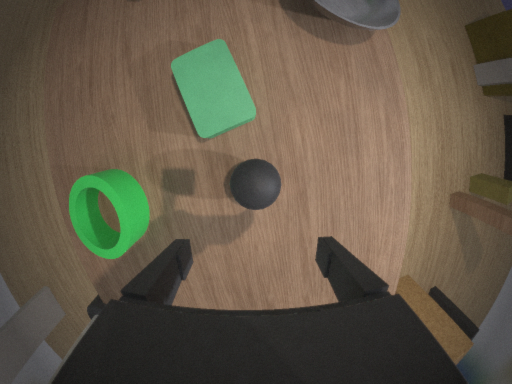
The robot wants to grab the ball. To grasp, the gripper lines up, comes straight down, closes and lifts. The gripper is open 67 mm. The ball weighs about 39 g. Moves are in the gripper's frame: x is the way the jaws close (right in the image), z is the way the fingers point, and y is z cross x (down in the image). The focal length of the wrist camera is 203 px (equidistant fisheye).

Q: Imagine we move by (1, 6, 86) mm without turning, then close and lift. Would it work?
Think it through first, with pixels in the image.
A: Open fingertips: (218, 210) and (290, 208)
Their height above the table: 39 mm
Way in: clear.
The fingers overlap it by 6 mm from their tips.
They meet a corner or a slope.
That's too steep for friction to hold.
Answer: No.

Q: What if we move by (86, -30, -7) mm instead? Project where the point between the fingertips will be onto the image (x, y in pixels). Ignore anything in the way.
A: (409, 196)

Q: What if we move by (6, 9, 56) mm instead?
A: (261, 225)

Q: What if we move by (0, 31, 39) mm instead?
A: (254, 260)

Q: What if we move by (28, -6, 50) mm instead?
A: (290, 209)
